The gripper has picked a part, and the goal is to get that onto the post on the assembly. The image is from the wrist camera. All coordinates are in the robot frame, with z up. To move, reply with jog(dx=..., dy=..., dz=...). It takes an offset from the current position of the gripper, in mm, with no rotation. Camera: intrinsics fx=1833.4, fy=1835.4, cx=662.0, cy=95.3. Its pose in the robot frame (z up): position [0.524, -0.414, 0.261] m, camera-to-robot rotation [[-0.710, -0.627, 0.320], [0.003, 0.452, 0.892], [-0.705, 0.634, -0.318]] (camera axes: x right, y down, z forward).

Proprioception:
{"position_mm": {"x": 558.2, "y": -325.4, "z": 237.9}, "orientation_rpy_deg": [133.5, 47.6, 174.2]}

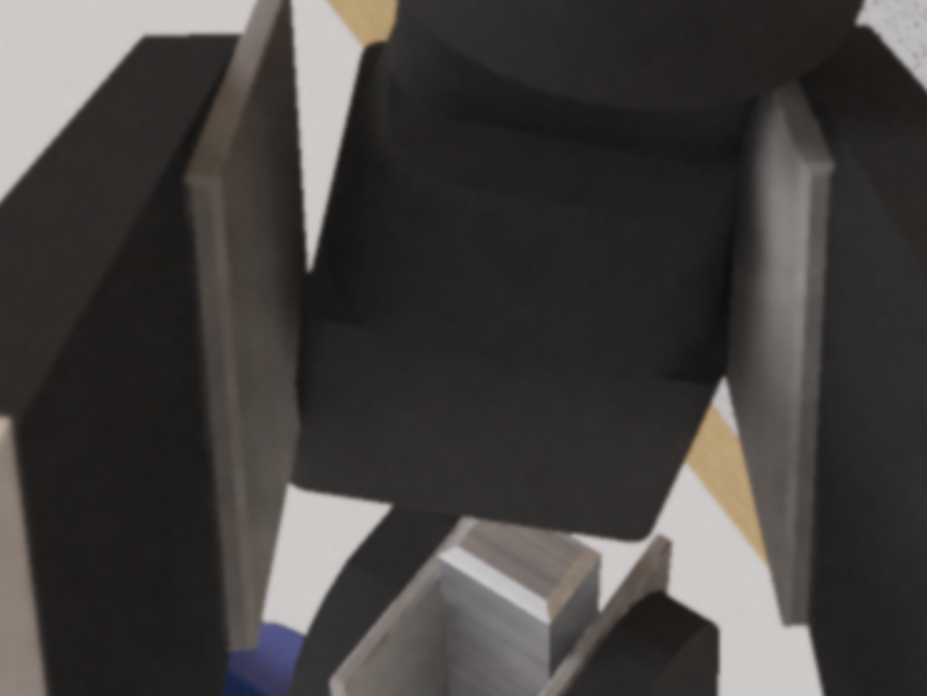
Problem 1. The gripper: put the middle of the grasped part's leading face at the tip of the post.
jog(dx=-3.4, dy=21.7, dz=2.9)
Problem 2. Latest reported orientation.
[133.5, 47.6, 174.2]
